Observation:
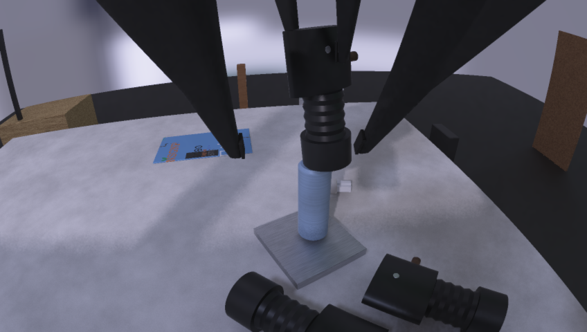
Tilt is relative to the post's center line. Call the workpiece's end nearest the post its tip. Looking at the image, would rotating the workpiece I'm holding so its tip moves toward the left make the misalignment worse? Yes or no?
No
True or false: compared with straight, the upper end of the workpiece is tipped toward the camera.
False
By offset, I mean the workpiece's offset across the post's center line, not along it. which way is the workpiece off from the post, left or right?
right
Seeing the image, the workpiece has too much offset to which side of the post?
The right
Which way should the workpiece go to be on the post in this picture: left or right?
left
